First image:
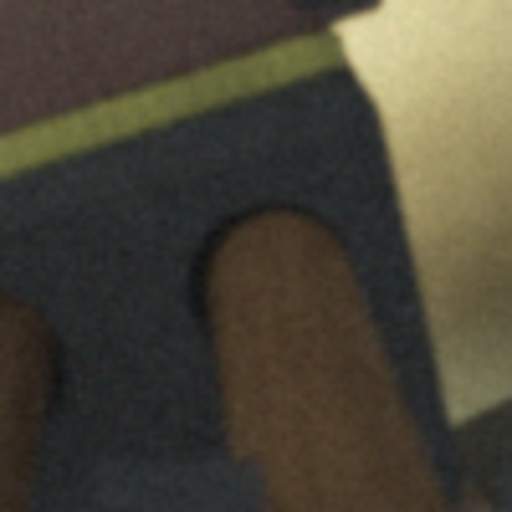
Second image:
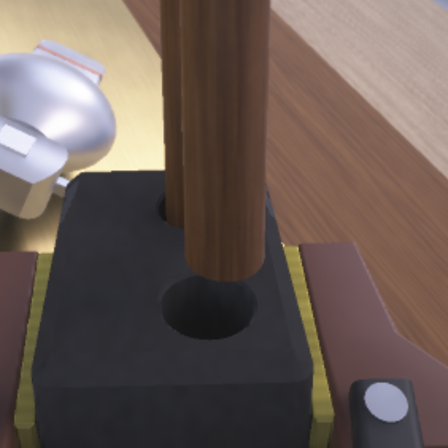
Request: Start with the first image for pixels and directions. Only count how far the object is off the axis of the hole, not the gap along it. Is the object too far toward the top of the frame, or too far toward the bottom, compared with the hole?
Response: Too far toward the top

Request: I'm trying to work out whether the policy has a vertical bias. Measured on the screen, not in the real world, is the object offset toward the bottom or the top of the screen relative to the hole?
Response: Top

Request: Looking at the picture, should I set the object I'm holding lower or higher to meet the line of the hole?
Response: lower
